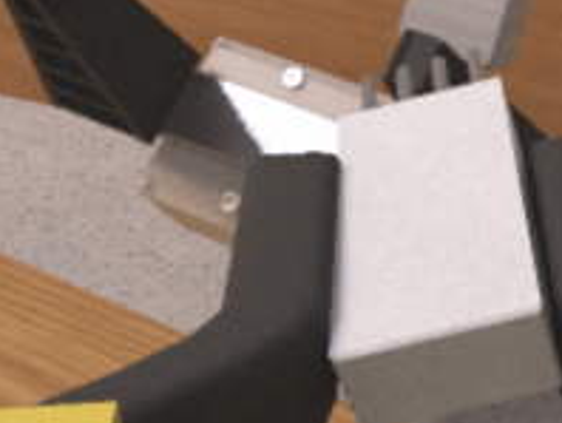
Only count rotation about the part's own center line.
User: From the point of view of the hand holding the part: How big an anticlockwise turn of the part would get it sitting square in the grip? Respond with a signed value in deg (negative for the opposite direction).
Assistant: -12.4
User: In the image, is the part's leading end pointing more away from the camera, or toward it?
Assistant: Away
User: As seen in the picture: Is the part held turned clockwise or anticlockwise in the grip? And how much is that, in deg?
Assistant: 12.4° anticlockwise
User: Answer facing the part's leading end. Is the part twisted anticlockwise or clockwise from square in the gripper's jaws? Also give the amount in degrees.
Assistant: 12.4° clockwise
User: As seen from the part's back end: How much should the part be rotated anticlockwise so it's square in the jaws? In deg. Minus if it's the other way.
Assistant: -12.4
